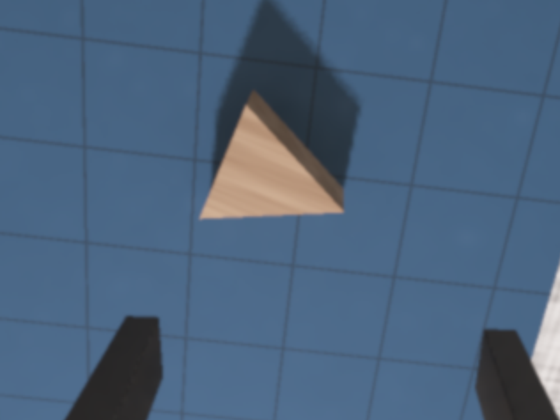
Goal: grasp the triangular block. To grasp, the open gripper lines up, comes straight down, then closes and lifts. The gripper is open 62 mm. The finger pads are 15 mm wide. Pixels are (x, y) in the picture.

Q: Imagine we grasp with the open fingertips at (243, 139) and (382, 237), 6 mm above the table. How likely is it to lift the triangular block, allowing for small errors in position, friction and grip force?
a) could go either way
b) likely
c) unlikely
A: c
